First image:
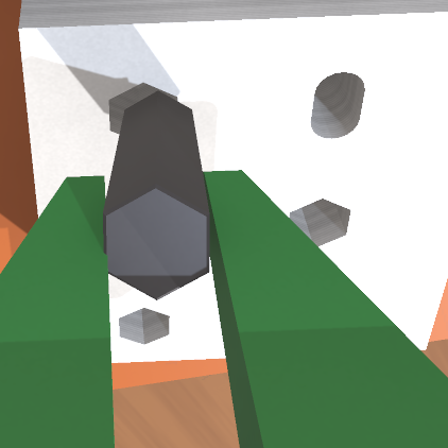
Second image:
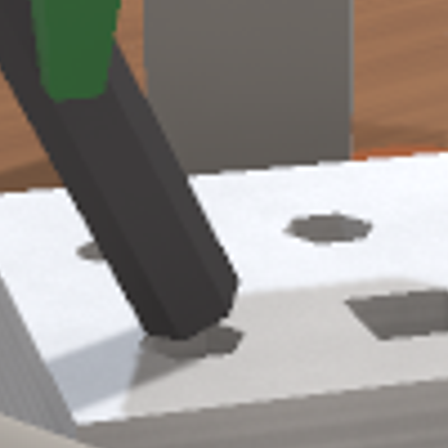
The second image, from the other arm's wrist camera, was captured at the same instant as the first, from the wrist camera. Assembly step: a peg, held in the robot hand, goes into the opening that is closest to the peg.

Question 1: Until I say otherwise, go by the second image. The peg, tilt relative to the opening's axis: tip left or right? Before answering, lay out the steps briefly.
Tip at (194,309)
30 mm back along its center line: (99,132)
If it were straight, that would be at (191,96)
The difference has a component of 91.7 px left
At about 7.69 px/mm, that's 91.7 / 7.69 = 11.9 mm
Its back end leans asin(11.9 / 30) = 23° that way, so its tip points right
Answer: Right

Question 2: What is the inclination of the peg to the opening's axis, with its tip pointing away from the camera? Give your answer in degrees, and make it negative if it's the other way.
12

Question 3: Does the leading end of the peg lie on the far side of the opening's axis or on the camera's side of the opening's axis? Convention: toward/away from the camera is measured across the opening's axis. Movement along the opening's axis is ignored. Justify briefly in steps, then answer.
The second image: tip at (194,309), opening at (192,339)
The first image: tip at (158,127), opening at (143,114)
Let g be the gap along the axis, d the offset away from the second image's camera, and s the offset to the right in the second image
s ≈ 0.3 mm
In the second image it looks 4.0 mm out along the axis: 0.93 g + 0.38 d = 4.0
In the first image it looks 2.6 mm across the axis (right is positive): 0.94 d - 0.33 s = 2.6
Solving: g = 3.1 mm, d = 2.9 mm
Answer: Far side
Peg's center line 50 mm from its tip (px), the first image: (156,221)
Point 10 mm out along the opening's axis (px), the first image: (147,148)
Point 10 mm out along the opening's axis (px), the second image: (191,269)
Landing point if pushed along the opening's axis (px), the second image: (194,331)
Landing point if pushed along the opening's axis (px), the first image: (157,117)

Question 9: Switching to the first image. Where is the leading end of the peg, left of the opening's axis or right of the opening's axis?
Right

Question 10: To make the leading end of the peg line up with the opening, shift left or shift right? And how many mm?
Left, 2.6 mm
